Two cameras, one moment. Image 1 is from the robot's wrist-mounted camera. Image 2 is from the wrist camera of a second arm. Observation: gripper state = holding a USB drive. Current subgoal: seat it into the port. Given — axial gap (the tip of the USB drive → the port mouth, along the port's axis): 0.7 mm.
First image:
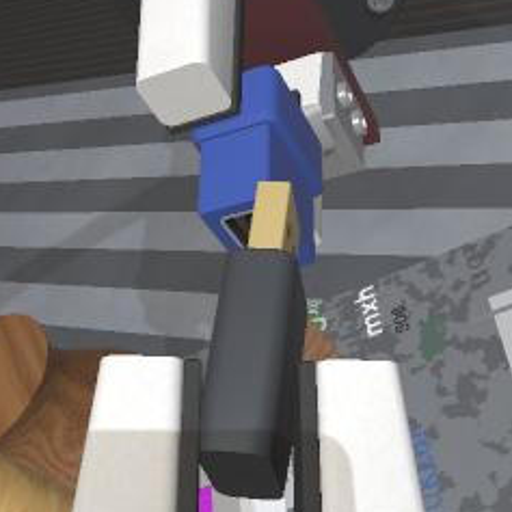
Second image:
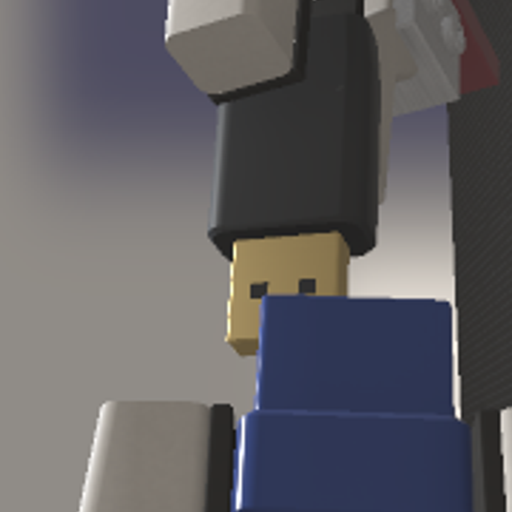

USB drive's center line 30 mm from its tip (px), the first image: [250, 409]
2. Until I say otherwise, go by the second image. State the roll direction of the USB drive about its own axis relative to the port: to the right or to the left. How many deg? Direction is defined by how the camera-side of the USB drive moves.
left, 16 degrees
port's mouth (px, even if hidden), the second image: [354, 323]
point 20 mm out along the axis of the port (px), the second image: [357, 165]
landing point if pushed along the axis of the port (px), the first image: [279, 202]
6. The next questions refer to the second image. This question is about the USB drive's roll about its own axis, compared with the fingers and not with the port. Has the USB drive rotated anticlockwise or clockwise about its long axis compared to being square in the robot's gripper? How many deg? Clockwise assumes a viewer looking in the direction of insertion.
anticlockwise, 11 degrees
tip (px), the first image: [279, 206]
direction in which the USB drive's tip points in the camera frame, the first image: [0.14, -0.86, 0.48]
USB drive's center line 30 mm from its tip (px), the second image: [300, 103]
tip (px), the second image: [286, 346]
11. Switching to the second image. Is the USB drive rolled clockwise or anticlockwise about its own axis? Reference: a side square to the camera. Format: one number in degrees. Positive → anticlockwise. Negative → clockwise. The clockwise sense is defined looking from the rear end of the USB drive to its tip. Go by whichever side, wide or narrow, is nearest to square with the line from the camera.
-18
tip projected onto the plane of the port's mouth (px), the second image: [286, 352]
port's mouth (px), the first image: [258, 239]
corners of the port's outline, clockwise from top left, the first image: [222, 219], [257, 210], [291, 258], [259, 266]
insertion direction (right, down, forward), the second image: [-0.03, 0.86, -0.51]
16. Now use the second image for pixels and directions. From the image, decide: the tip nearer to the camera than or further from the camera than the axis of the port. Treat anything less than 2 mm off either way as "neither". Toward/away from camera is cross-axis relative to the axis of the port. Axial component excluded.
further
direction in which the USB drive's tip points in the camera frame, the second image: [-0.04, 0.92, -0.39]
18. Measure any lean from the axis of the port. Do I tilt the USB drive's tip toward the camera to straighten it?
Yes.
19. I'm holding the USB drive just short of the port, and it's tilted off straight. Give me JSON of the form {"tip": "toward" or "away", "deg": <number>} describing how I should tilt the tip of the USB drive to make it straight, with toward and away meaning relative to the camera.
{"tip": "toward", "deg": 8}
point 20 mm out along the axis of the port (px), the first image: [256, 361]
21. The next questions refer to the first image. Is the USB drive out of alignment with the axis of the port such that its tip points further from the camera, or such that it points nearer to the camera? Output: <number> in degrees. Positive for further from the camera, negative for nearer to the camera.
-4
